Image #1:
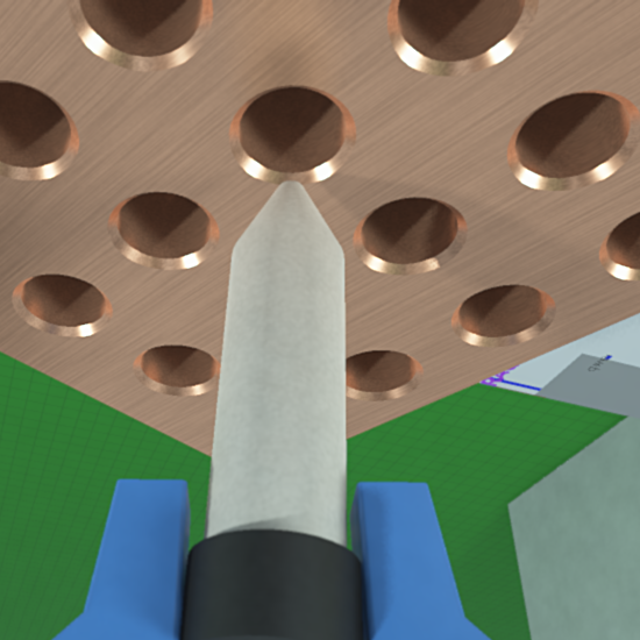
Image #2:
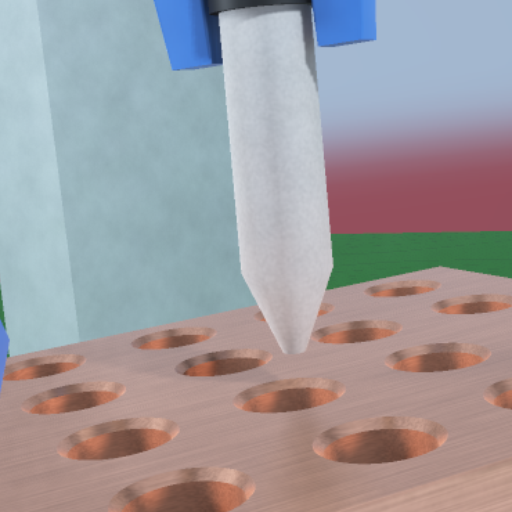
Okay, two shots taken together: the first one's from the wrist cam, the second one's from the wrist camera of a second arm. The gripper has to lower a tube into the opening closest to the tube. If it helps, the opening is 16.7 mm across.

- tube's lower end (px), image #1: [291, 190]
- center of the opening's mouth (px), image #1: [292, 138]
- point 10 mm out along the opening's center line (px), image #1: [292, 183]
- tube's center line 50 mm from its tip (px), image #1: [277, 484]
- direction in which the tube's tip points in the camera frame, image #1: [0.07, -0.80, 0.60]
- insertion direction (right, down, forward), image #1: [0.04, -0.80, 0.60]
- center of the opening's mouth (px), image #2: [289, 394]
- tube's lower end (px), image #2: [294, 351]
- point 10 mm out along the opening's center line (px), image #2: [282, 336]
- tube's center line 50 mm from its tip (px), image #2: [269, 66]
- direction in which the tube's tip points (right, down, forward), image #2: [0.09, 1.00, 0.03]
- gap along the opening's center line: 6.1 mm
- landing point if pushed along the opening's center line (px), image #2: [298, 385]
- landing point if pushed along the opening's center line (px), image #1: [290, 163]

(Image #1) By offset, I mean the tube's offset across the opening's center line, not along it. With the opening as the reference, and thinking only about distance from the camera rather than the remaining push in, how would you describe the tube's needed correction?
Closer to the camera

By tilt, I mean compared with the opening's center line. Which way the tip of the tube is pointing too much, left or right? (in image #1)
It points too much to the right.

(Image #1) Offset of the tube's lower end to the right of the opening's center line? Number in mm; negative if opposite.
-0.3

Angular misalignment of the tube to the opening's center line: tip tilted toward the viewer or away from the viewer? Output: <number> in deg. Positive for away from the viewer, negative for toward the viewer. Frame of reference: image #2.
+1

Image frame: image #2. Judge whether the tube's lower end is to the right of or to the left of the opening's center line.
right

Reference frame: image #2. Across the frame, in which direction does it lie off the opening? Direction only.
right
